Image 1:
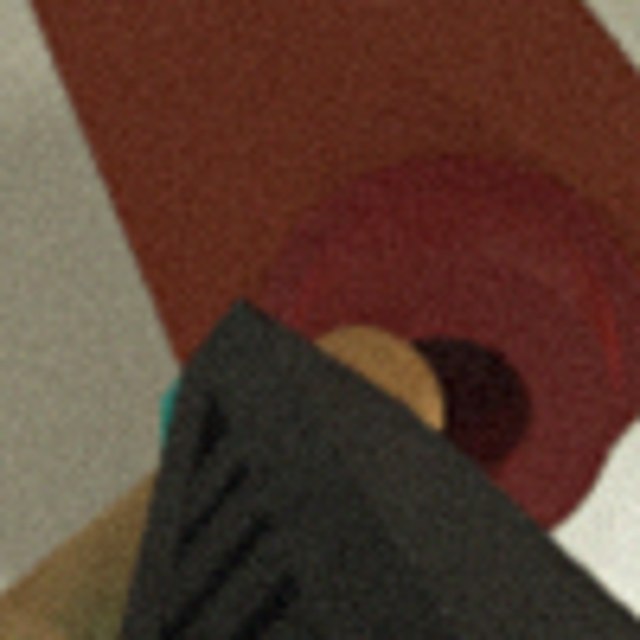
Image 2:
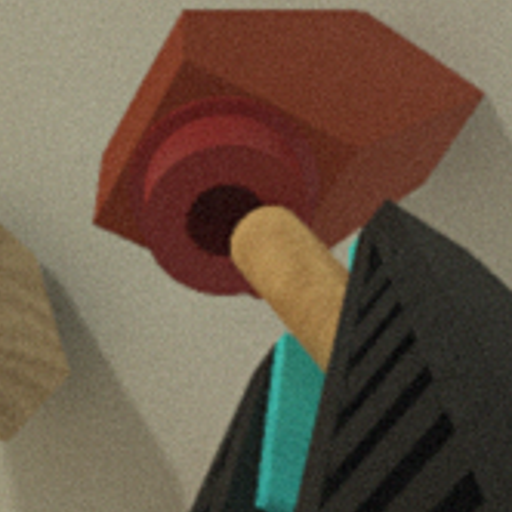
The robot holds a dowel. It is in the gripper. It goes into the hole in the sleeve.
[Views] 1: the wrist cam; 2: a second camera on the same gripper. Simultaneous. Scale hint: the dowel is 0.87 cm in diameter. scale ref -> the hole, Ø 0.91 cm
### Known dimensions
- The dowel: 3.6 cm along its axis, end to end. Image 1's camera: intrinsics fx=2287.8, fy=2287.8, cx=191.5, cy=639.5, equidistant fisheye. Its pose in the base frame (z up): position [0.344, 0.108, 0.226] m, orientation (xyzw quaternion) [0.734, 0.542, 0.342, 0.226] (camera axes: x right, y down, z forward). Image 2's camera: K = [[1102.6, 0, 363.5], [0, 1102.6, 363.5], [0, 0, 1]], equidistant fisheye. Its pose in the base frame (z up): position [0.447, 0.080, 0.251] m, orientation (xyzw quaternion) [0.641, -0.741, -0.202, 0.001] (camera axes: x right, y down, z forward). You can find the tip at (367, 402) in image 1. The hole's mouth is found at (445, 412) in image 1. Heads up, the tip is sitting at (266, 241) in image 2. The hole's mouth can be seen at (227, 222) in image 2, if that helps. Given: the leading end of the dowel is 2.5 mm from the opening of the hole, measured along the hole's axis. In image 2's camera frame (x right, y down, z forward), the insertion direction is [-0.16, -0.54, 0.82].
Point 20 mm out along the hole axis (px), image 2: (238, 311)

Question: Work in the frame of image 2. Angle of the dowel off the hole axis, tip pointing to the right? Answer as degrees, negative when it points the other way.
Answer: -17.8
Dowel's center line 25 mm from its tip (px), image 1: (151, 593)

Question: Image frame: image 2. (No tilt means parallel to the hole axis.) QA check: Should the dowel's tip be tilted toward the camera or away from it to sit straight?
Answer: The tip should be tilted 3.7° away from the camera.

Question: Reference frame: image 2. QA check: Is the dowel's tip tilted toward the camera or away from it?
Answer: The tip is tilted 3.7° toward the camera.
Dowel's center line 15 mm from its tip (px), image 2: (323, 305)

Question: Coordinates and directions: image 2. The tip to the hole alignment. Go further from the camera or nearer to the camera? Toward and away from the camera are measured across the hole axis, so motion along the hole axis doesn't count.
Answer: Nearer
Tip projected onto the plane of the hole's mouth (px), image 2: (264, 231)

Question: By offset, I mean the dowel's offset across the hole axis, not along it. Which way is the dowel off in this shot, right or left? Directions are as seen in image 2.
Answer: It's off to the right.

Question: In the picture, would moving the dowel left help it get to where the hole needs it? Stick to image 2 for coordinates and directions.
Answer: Yes
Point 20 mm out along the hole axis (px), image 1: (419, 590)
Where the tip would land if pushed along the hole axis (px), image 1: (372, 383)
